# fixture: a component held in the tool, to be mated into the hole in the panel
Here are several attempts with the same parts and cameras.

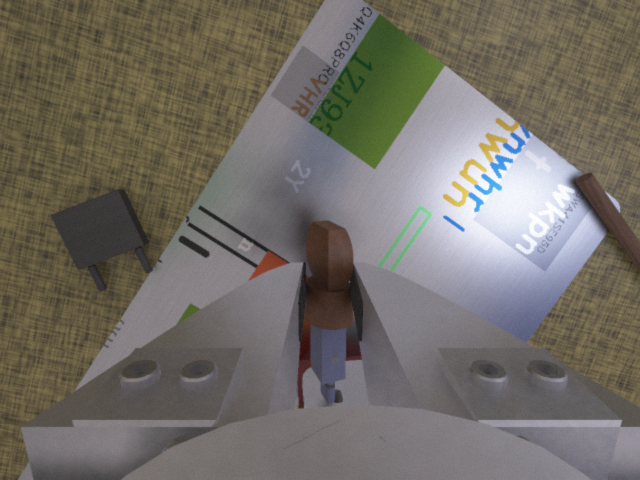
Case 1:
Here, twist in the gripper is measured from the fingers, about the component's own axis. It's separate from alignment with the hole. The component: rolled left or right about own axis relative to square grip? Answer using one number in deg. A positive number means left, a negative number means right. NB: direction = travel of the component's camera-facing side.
-21.6

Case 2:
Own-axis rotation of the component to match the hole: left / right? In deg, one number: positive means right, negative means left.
-16.5

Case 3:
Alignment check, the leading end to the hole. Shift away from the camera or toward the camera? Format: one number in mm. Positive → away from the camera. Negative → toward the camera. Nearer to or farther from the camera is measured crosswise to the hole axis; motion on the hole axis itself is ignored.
3.6

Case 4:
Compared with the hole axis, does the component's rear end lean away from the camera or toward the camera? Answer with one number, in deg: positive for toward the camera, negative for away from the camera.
6.6

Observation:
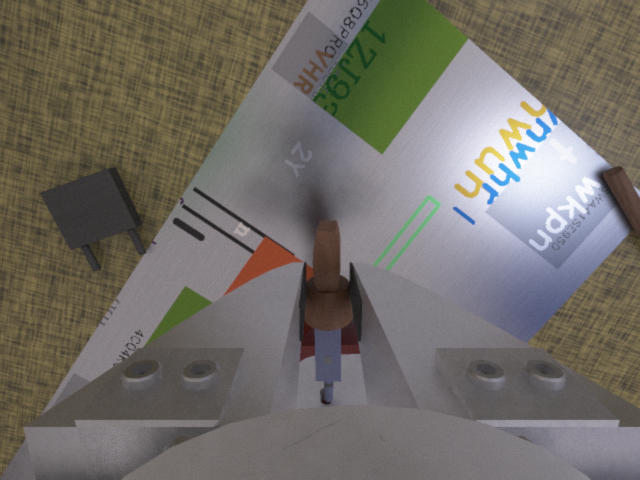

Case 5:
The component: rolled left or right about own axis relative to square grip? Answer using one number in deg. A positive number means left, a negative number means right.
3.1

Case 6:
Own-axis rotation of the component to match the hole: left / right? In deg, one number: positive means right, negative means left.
5.5

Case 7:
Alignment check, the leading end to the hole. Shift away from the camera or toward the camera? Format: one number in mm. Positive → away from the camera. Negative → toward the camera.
-0.3

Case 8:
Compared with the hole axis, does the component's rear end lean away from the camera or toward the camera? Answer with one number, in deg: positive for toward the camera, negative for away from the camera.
1.6

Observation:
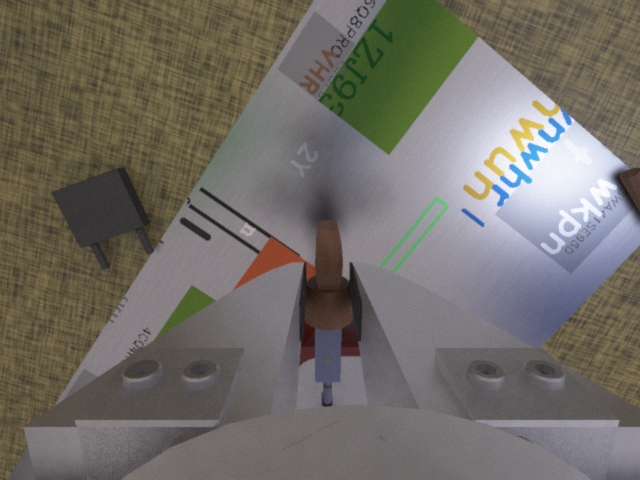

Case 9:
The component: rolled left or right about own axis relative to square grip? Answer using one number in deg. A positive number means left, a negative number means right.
0.0

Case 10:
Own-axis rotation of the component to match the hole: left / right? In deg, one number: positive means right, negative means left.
0.0

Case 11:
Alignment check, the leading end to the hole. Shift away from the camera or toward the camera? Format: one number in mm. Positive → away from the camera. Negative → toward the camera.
-0.2

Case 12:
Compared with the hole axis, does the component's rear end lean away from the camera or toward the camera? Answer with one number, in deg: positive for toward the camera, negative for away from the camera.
0.1

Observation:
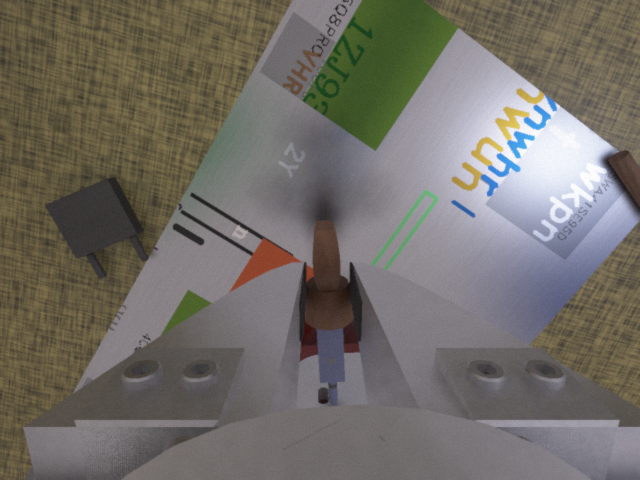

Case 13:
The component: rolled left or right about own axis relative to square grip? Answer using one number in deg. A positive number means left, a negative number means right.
0.0

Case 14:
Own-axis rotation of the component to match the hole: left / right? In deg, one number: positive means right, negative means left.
0.0

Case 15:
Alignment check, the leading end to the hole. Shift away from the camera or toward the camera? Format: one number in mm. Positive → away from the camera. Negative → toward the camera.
1.4

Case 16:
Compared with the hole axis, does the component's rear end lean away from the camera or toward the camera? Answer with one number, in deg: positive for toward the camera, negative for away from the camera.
0.0

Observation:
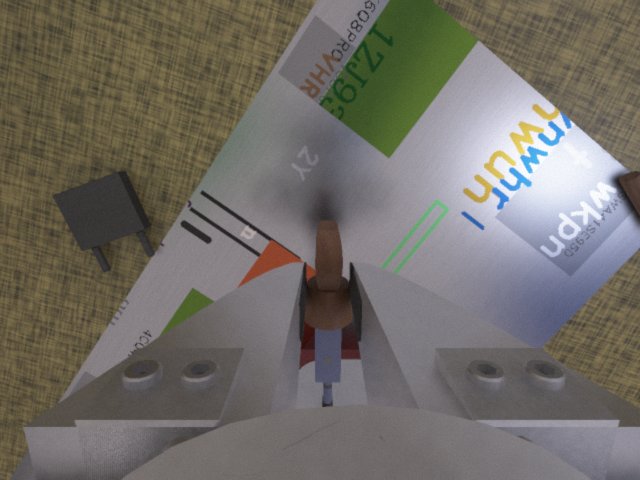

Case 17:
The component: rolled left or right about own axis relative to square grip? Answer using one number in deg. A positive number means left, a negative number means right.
0.0

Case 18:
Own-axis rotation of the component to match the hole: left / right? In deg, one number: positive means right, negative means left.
0.0

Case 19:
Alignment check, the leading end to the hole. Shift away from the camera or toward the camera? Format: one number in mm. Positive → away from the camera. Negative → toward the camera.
0.0

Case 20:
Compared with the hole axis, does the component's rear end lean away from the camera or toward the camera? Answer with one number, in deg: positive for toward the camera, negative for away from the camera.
0.0

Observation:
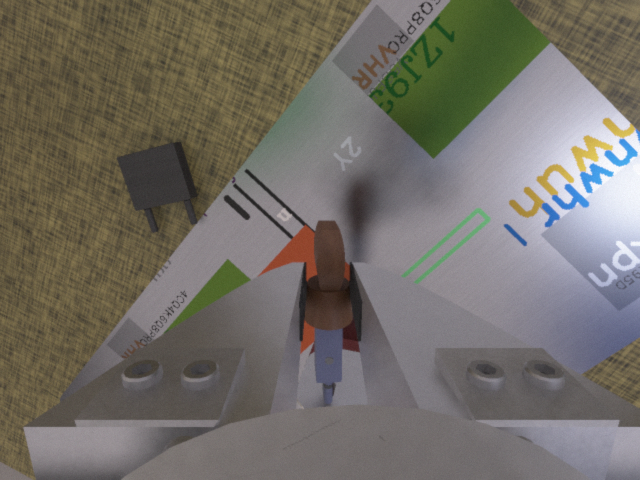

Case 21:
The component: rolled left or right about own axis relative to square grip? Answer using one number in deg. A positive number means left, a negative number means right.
-4.1

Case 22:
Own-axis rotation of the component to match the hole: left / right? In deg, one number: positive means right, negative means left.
-14.7

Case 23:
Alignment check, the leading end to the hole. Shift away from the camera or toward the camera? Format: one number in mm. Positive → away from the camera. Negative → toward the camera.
5.8

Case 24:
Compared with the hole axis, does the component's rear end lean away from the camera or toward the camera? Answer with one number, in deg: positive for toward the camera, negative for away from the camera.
-2.4

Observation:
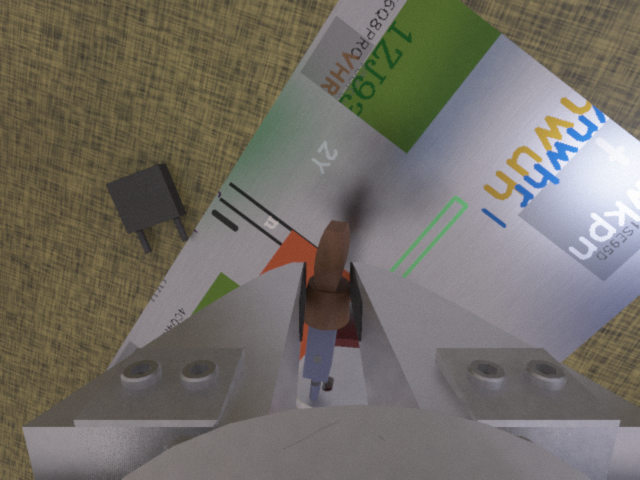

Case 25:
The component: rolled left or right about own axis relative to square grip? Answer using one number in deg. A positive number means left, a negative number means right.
10.6

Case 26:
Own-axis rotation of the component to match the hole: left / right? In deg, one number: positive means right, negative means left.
1.4

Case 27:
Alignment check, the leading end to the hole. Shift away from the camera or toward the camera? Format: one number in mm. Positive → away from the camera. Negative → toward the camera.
7.5

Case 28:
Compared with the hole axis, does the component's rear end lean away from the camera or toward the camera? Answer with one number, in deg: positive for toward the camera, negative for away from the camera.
1.8

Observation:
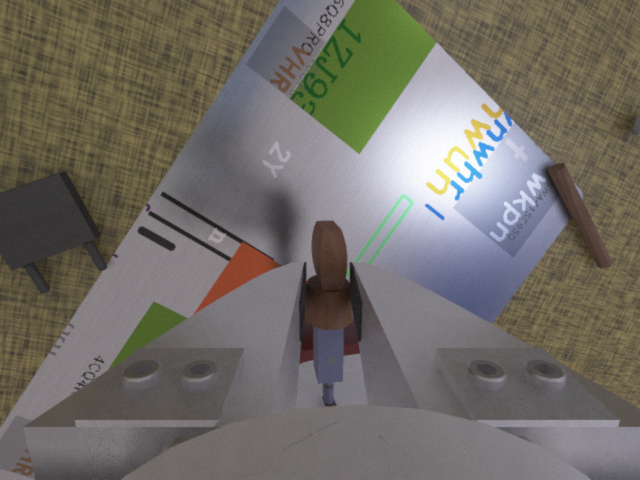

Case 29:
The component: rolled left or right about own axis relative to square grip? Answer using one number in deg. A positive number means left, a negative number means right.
-8.8

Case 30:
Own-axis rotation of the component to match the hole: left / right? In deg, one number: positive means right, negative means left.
5.4

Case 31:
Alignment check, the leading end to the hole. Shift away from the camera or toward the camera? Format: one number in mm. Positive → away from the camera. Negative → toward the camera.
-2.9

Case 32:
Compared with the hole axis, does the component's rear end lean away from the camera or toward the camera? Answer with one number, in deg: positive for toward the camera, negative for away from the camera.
-0.2
